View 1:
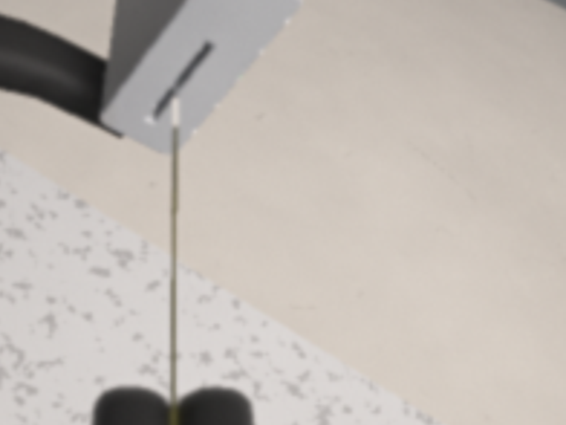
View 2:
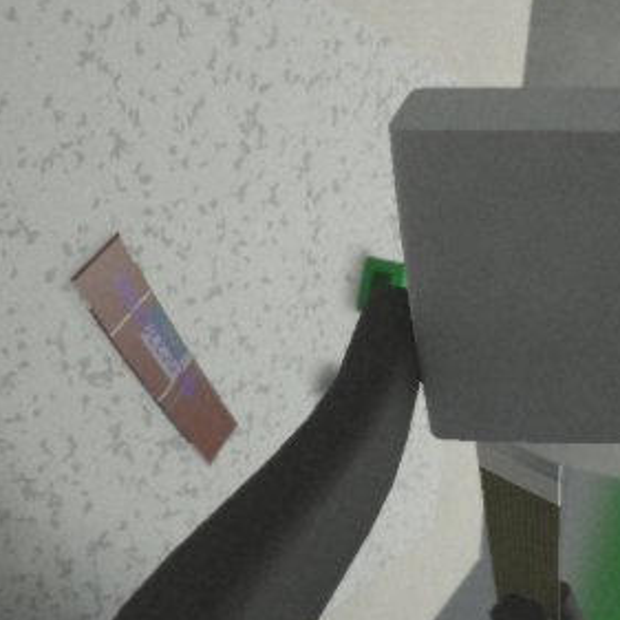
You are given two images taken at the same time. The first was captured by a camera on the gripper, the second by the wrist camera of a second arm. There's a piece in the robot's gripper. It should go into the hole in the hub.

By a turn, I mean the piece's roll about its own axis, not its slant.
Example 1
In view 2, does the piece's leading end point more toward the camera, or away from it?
toward
